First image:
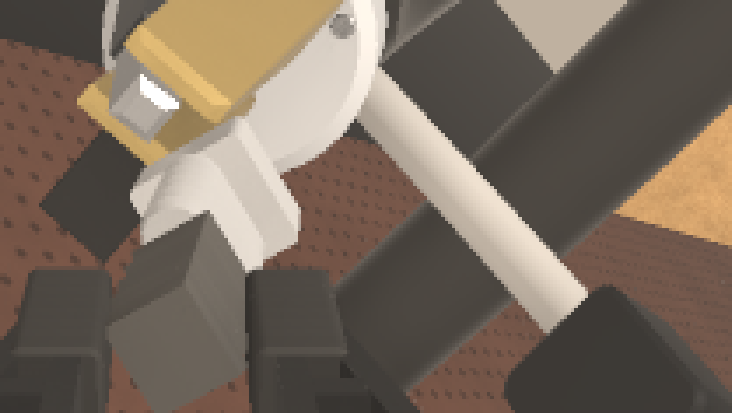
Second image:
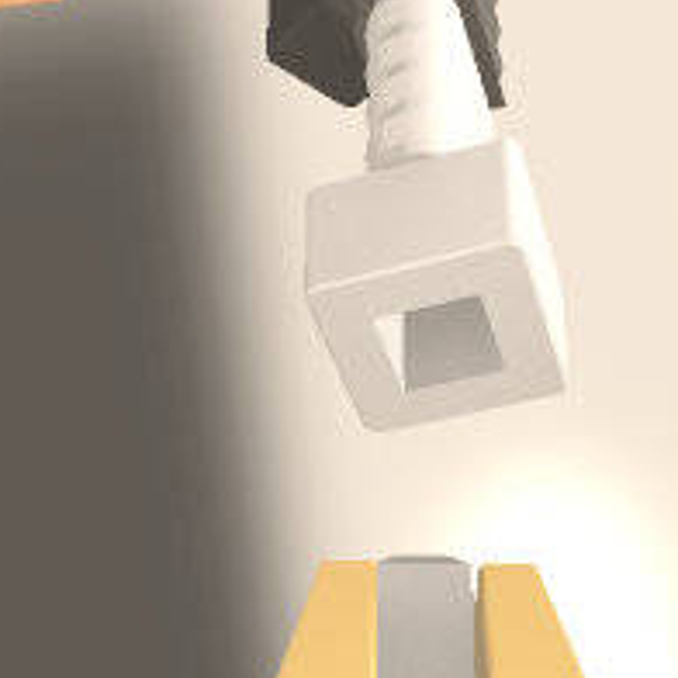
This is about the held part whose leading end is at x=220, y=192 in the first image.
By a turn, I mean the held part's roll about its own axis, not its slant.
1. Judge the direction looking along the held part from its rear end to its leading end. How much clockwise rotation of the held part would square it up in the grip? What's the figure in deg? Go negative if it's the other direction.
32
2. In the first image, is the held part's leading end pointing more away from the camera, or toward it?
Away
